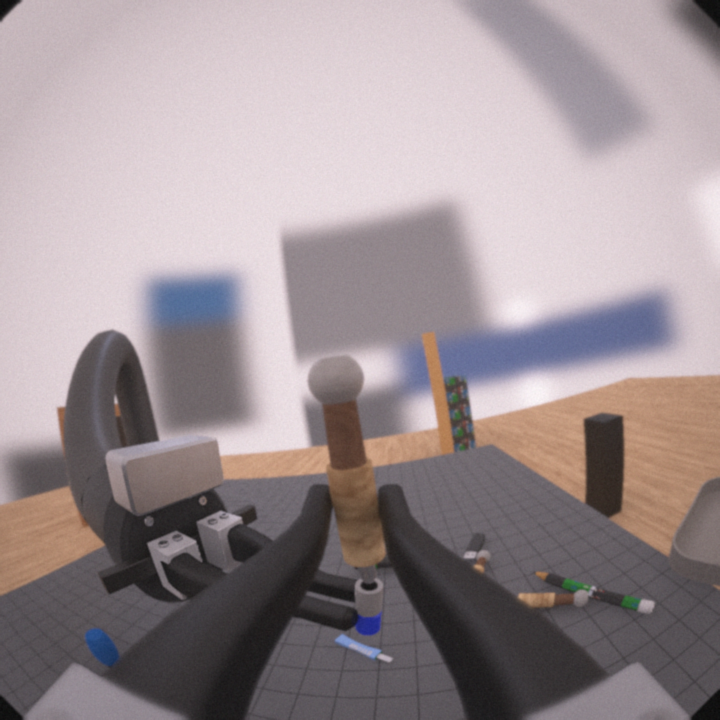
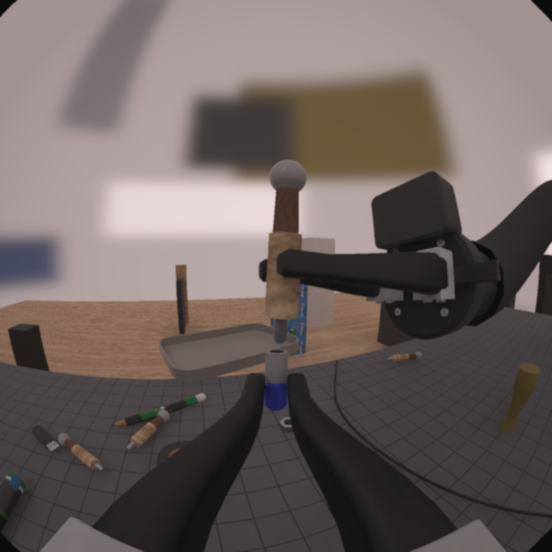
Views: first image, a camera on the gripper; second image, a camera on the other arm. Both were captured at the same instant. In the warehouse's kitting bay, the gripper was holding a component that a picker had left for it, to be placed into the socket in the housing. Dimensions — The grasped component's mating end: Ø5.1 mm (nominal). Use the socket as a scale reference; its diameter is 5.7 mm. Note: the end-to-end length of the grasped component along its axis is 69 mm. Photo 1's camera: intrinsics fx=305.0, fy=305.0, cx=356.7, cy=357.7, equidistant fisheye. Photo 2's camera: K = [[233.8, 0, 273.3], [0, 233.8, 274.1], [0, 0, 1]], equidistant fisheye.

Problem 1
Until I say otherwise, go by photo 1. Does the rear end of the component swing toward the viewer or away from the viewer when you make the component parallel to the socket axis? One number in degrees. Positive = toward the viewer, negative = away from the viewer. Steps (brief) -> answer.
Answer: Tip at (369, 580)
50 mm back along its center line: (343, 429)
If it were straight, that would be at (371, 428)
The difference has a component of 0.8 px away from the viewer
At about 0.92 px/mm, that's 0.8 / 0.92 = 0.9 mm
Its rear end leans asin(0.9 / 50) = 1° that way, so its tip points toward the viewer
Answer: 1
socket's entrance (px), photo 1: (369, 585)
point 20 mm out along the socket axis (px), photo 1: (370, 536)
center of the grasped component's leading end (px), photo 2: (279, 342)
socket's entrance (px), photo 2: (276, 351)
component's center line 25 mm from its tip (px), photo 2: (283, 276)
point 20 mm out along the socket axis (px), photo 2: (277, 298)
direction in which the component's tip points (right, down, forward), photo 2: [-0.05, 1.00, 0.03]
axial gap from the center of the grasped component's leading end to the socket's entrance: 3.3 mm
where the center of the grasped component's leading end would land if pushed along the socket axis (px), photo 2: (279, 351)
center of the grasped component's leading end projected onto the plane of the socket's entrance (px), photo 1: (369, 587)
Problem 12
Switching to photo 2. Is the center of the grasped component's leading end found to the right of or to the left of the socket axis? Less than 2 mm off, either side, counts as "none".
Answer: none
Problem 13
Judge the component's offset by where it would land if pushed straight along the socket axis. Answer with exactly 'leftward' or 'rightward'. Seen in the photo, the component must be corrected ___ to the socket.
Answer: leftward
